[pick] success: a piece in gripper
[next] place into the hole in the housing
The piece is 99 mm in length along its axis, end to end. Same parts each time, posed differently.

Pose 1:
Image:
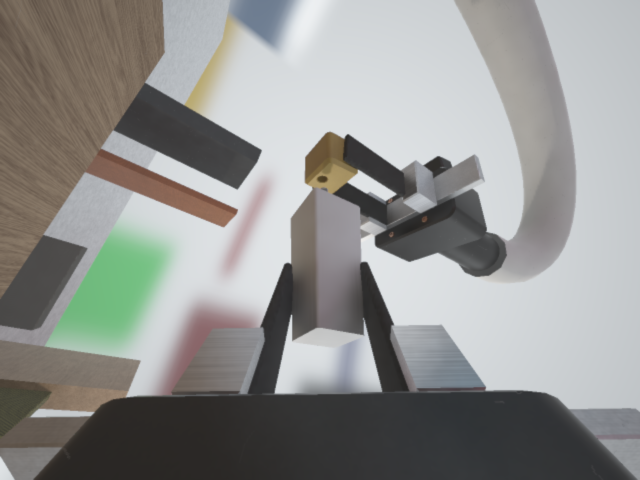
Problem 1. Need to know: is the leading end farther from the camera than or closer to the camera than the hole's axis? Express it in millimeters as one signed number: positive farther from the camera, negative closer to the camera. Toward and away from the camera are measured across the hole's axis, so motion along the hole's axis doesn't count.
1.0

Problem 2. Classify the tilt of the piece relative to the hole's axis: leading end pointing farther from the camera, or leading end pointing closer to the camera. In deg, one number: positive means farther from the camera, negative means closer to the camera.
12.6

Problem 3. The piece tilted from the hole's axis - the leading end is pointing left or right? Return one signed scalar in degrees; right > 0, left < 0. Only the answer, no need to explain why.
-0.4

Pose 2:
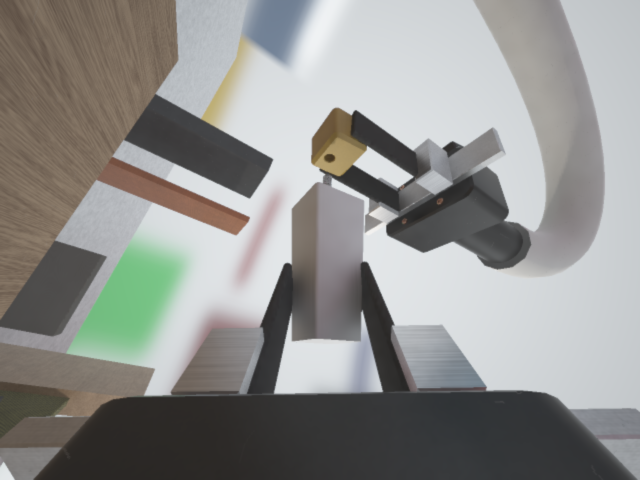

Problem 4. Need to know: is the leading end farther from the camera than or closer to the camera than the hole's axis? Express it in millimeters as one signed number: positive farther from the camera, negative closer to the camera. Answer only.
1.1

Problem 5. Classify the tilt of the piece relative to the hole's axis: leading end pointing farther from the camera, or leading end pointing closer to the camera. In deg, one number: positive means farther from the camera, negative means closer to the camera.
0.0

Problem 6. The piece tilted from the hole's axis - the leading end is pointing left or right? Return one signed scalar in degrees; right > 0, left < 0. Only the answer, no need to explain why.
1.0

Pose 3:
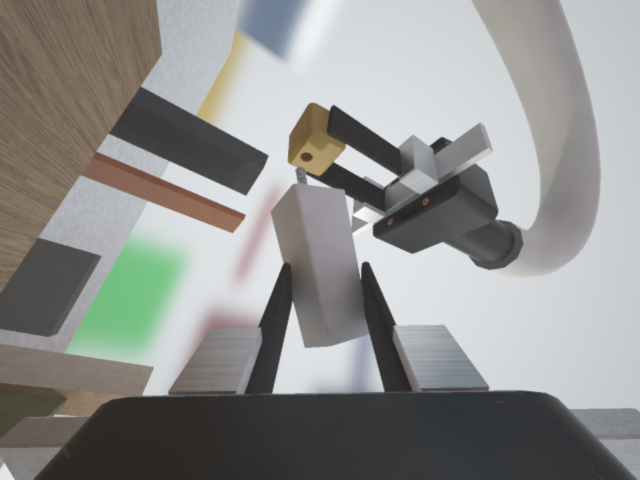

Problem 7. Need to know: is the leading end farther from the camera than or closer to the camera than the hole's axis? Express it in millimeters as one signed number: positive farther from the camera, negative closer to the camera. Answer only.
-0.5

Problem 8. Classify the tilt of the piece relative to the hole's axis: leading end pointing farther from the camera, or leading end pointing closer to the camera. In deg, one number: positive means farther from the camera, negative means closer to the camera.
-6.5

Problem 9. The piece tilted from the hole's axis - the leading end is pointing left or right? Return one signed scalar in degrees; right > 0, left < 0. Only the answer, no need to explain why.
-12.3

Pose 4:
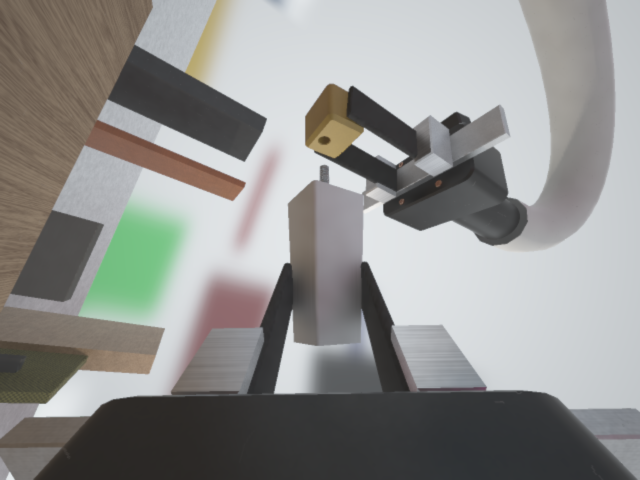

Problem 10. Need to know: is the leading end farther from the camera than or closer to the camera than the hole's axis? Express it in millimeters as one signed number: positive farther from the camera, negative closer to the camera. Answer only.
-0.1

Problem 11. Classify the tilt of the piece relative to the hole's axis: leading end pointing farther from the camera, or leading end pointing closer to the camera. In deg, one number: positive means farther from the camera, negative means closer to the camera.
0.1

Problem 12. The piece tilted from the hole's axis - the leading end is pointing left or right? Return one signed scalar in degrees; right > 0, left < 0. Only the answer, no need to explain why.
0.3

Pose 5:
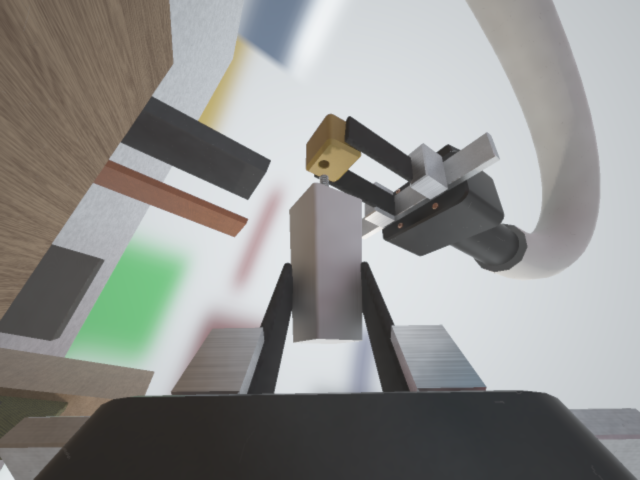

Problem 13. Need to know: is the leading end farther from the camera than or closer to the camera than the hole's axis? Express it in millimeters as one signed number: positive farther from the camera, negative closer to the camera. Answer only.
0.0

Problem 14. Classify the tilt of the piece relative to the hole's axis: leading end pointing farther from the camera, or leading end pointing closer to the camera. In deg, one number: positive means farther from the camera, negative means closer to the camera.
0.0

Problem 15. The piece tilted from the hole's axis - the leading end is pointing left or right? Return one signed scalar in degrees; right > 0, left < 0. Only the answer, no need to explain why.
0.0

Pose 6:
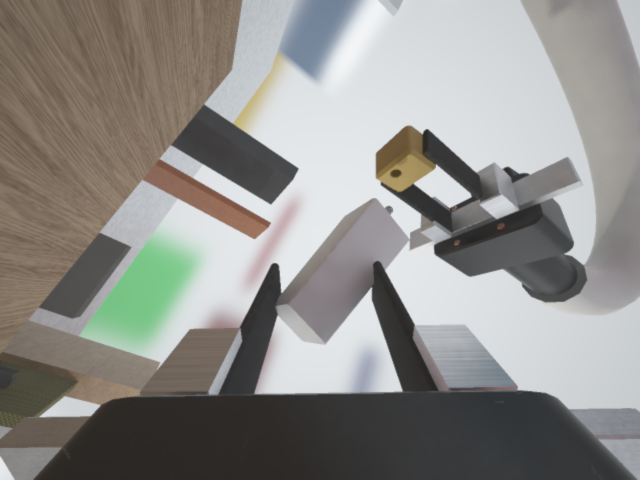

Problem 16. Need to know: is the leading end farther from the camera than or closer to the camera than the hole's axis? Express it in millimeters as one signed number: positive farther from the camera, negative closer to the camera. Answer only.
11.0

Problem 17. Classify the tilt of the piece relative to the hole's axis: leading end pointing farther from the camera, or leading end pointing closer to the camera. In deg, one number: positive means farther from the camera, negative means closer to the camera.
19.5

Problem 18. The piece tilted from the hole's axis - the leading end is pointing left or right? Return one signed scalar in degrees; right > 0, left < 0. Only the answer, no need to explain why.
25.3

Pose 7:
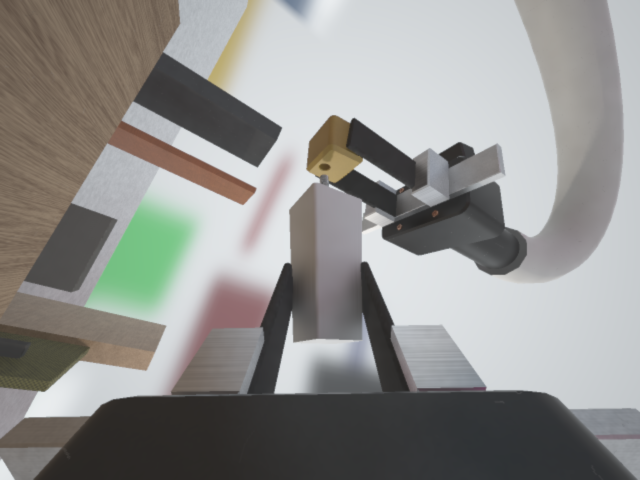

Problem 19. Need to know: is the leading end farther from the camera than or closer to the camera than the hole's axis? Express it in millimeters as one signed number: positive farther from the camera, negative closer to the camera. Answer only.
-0.1

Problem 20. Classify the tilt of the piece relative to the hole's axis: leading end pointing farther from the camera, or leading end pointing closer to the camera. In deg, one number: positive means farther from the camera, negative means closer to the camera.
7.0

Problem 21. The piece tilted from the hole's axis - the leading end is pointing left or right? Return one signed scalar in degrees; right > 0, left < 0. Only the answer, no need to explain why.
-3.9

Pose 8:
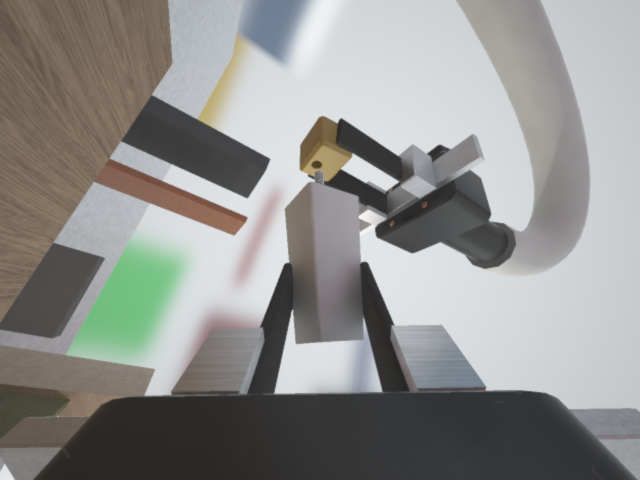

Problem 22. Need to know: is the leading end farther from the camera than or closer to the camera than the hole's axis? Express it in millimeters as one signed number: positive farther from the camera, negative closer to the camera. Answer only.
-9.5

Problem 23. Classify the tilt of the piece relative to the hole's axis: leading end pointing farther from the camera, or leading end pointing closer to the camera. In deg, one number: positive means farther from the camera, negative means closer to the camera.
-2.9

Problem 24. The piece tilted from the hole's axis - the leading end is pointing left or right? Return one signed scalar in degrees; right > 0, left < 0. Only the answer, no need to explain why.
-2.6
